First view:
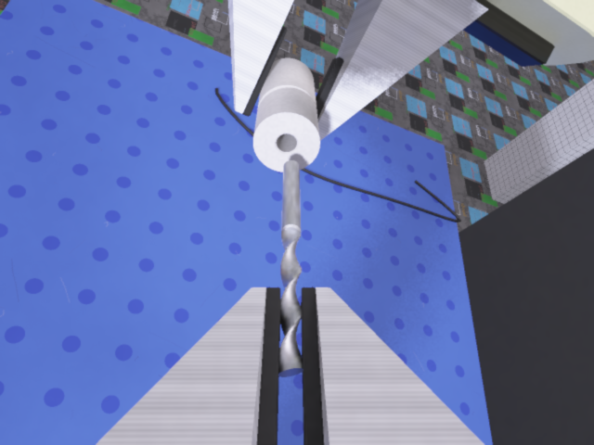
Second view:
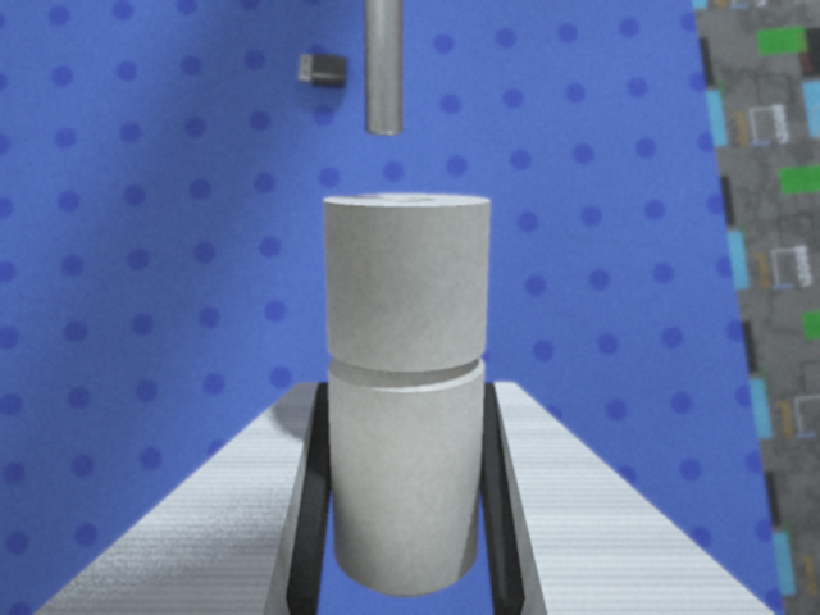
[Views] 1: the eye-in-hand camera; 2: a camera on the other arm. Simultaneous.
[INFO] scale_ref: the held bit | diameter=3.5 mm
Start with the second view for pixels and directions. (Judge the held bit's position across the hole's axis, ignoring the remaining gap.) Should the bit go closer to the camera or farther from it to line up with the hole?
Closer

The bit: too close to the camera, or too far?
Too far

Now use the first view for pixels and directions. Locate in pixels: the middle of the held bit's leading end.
(291, 166)

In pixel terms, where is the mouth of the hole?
(286, 143)

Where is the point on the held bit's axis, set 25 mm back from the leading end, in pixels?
(291, 242)

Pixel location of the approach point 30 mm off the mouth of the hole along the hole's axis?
(284, 229)

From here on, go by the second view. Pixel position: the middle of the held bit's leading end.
(384, 135)

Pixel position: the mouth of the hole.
(406, 199)

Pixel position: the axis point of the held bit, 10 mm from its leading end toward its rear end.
(383, 13)

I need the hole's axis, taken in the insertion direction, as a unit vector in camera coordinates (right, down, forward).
[0.00, 0.97, 0.24]

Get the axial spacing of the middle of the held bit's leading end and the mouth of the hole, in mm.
5.5

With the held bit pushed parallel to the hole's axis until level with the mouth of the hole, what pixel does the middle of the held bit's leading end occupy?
(384, 198)

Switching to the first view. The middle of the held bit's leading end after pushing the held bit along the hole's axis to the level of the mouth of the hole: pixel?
(291, 153)
